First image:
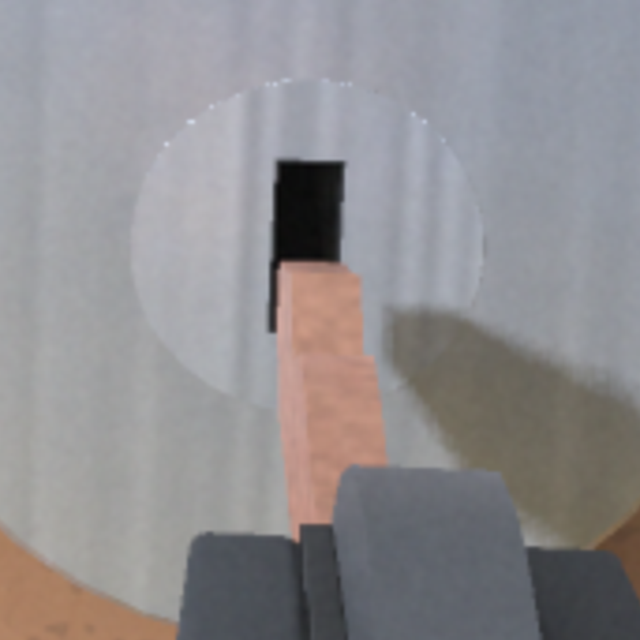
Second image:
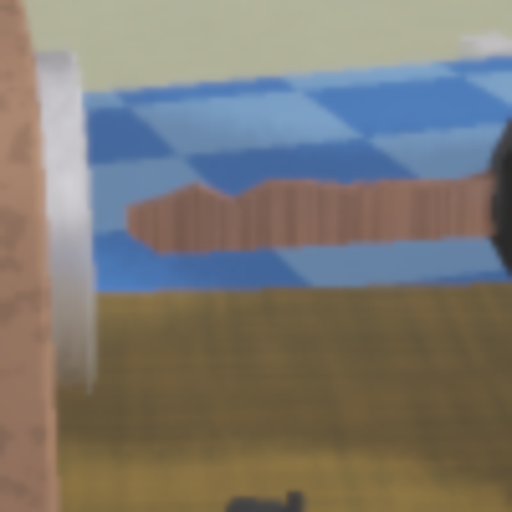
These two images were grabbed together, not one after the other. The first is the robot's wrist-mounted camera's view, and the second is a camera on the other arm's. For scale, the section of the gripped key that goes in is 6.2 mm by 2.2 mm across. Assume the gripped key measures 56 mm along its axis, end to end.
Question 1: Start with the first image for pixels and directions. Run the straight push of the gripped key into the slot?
Yes. It's lined up and straight, so push it straight in.

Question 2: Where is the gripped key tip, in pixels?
(311, 288)

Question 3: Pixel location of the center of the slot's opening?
(305, 247)

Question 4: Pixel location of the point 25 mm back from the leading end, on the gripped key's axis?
(356, 614)

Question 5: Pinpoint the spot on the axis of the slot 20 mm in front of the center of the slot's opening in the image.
(337, 478)

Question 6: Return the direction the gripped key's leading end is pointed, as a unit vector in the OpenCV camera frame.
[0.09, -0.26, 0.96]

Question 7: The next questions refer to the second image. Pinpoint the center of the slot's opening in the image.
(80, 222)

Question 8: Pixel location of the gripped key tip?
(126, 219)

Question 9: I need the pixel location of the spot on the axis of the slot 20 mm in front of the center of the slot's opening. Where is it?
(302, 210)

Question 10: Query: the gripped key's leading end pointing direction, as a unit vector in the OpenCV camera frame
[-0.99, 0.05, -0.12]

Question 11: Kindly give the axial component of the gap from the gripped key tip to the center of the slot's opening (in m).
0.0040 m

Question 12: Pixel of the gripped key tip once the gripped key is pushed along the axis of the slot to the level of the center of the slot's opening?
(80, 222)

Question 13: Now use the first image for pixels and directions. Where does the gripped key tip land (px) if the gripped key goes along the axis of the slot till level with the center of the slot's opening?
(305, 247)

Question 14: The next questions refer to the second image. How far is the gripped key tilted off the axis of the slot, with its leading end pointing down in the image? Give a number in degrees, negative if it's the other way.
0.0

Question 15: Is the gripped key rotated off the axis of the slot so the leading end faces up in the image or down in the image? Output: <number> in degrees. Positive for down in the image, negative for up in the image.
0.0
